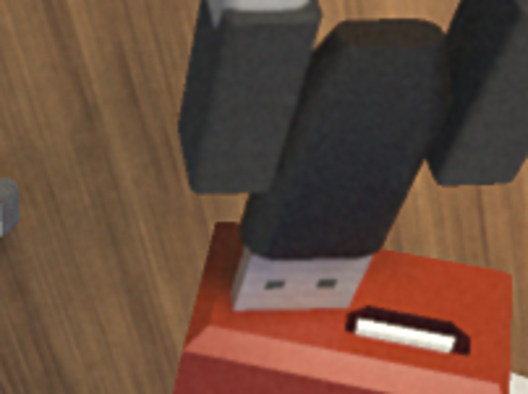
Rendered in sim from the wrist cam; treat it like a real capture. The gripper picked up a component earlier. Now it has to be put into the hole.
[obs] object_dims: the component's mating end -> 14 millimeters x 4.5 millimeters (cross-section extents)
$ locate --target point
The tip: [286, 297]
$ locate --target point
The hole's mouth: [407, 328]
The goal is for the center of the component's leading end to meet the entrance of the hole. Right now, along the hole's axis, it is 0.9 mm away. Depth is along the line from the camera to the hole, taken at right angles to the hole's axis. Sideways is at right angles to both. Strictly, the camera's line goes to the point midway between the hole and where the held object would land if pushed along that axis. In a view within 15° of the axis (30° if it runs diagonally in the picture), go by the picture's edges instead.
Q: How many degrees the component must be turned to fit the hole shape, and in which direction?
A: 19° clockwise
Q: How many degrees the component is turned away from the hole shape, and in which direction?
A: 19° counterclockwise
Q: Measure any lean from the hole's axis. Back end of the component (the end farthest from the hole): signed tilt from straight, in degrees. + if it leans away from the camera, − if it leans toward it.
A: 2°
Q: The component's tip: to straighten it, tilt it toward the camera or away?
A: Away, by 2°.
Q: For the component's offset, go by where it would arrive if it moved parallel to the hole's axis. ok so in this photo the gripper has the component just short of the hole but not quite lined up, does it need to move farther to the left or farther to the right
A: farther to the right
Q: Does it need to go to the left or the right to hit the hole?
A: right
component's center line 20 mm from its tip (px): [342, 154]
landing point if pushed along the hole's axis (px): [284, 302]
